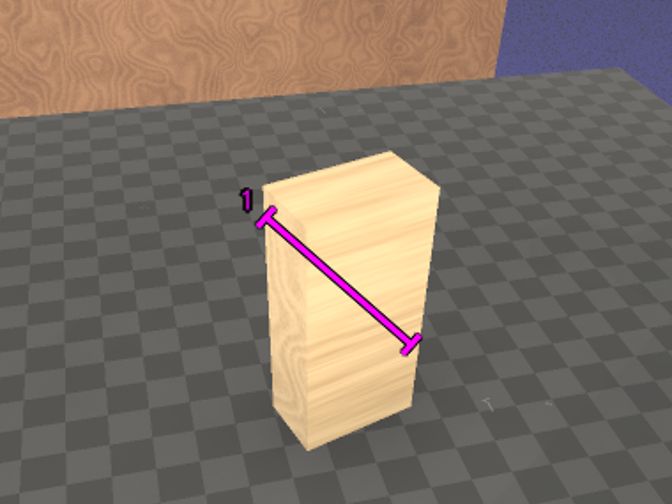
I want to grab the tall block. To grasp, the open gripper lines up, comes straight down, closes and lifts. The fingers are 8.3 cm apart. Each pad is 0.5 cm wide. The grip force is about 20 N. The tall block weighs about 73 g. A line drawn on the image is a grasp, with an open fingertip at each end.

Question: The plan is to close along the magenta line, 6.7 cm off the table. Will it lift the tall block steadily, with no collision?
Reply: Yes
